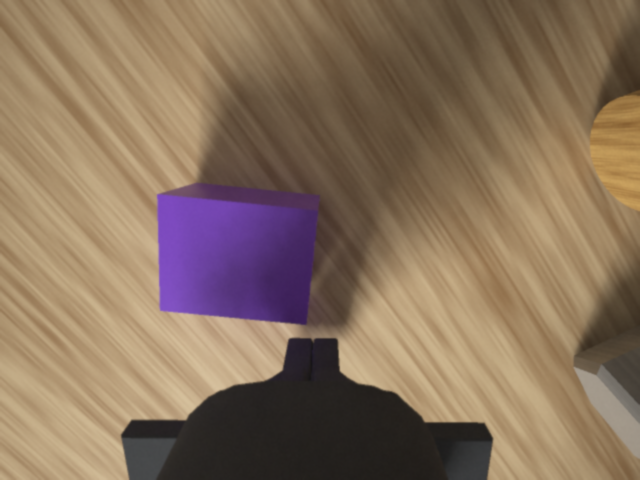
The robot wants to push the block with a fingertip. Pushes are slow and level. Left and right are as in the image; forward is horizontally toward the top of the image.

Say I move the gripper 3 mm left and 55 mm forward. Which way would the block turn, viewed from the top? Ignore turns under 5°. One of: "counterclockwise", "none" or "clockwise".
counterclockwise

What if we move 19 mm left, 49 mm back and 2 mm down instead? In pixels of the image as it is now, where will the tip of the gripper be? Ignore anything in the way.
(270, 450)

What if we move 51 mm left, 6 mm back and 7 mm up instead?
(177, 376)
